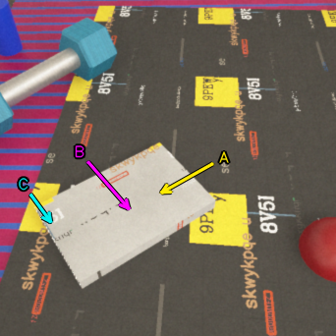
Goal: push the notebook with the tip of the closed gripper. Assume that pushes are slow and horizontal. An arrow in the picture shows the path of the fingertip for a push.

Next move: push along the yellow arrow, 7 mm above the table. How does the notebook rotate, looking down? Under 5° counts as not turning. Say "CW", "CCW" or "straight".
straight
